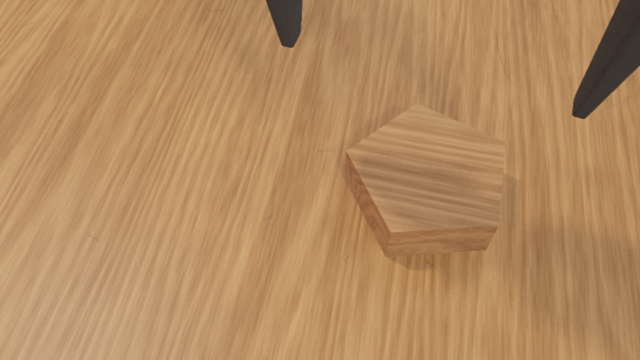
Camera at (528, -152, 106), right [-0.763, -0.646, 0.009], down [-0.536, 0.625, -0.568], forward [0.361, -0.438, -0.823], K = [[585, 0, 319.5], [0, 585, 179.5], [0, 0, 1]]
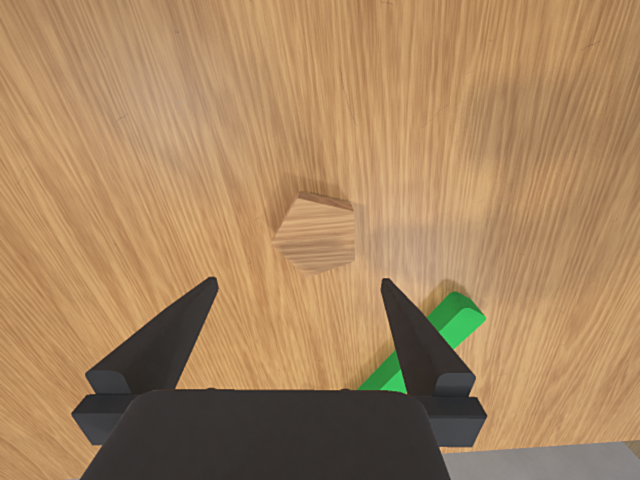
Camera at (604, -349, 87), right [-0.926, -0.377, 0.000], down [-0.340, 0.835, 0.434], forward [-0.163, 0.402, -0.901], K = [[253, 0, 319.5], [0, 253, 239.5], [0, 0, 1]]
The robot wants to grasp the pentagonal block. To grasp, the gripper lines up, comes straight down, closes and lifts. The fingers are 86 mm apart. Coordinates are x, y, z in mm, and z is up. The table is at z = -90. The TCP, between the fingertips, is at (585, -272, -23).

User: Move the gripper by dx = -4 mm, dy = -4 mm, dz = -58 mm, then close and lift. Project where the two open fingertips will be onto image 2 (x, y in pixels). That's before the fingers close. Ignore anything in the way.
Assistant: (253, 233) and (371, 234)

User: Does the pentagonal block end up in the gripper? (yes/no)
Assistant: yes

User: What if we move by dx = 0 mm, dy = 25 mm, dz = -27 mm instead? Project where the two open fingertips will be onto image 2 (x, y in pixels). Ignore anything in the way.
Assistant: (224, 288) and (354, 289)

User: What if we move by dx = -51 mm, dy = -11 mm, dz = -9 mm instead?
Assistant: (314, 287) and (464, 288)

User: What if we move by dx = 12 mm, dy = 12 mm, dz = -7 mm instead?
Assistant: (197, 285) and (349, 286)

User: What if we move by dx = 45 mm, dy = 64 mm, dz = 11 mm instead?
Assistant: (106, 356) and (260, 357)
